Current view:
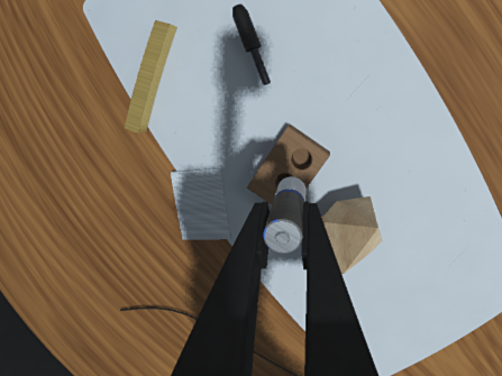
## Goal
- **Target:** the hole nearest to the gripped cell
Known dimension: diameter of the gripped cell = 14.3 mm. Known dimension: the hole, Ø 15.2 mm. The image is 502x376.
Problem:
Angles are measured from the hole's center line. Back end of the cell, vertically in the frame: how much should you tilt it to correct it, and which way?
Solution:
4°, up
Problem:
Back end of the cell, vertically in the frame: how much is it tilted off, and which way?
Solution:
4°, down
